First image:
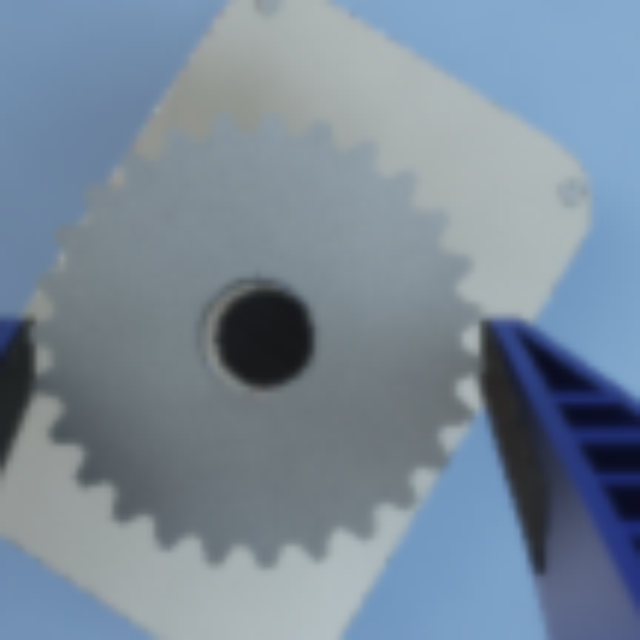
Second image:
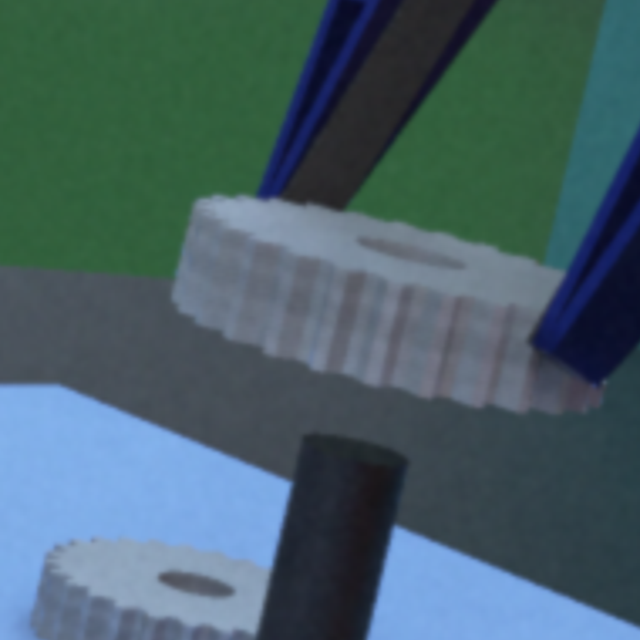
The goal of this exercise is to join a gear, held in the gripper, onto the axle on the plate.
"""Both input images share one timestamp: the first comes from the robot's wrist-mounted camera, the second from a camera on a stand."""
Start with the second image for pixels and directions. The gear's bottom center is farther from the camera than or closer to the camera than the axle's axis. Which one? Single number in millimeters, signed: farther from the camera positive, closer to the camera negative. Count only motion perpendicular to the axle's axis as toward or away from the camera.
-0.2
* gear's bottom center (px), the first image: (259, 339)
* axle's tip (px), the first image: (265, 338)
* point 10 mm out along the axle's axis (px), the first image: (265, 335)
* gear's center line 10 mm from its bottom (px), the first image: (257, 336)
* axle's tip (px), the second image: (355, 449)
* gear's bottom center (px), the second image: (387, 347)
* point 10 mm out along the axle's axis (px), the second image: (376, 358)
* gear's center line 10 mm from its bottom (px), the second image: (410, 256)
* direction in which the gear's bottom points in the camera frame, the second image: [-0.24, 0.97, 0.05]
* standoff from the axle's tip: 11.5 mm
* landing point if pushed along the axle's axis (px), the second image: (363, 451)
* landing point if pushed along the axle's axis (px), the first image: (259, 342)
